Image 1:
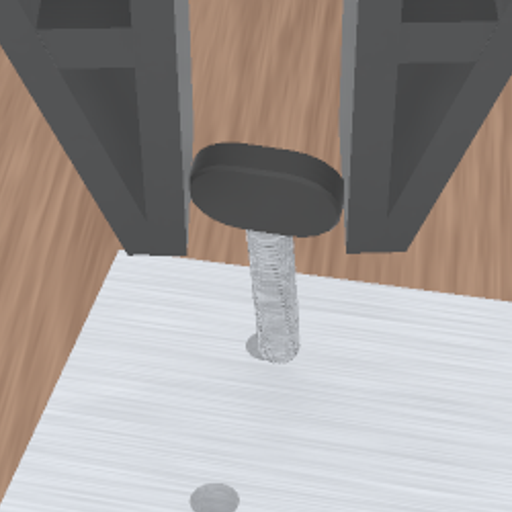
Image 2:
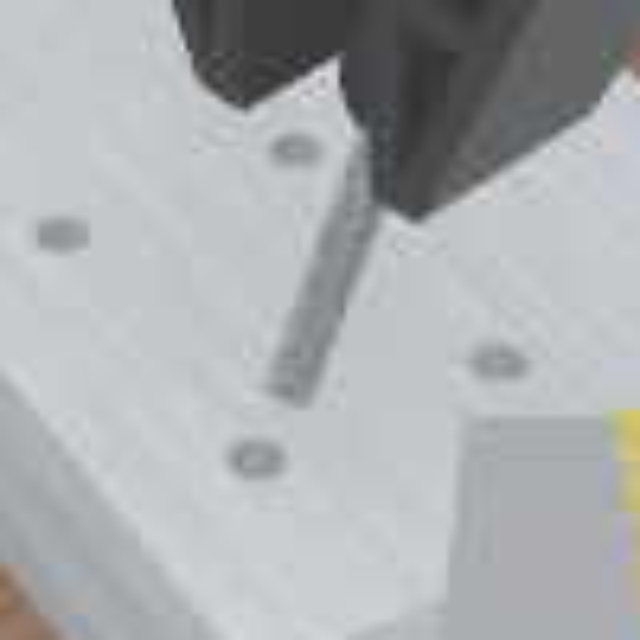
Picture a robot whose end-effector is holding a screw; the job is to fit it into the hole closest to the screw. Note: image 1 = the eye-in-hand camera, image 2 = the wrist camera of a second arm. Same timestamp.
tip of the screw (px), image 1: [279, 346]
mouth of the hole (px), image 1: [268, 345]
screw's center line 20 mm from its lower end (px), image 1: [269, 233]
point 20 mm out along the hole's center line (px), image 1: [268, 171]
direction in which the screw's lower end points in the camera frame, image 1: [0.09, 0.31, 0.95]
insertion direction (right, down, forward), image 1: [0.03, 0.64, 0.77]
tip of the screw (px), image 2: [286, 394]
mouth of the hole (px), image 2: [256, 459]
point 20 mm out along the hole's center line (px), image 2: [263, 250]
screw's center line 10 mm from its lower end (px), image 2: [331, 279]
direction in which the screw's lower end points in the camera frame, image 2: [-0.31, 0.82, 0.49]
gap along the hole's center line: 3.3 mm
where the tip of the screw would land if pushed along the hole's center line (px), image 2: [285, 427]
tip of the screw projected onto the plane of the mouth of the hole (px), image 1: [279, 372]
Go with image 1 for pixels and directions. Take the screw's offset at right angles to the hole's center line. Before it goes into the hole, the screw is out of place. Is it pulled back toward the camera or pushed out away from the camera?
Pulled back
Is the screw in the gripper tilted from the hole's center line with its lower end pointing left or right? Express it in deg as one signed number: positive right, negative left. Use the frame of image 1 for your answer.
3
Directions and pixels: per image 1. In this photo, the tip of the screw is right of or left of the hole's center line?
right
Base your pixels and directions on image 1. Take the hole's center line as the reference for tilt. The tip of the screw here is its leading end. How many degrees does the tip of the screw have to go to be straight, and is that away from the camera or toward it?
22°, toward the camera
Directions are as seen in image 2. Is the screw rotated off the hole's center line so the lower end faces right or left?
left
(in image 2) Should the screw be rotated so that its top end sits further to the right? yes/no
no
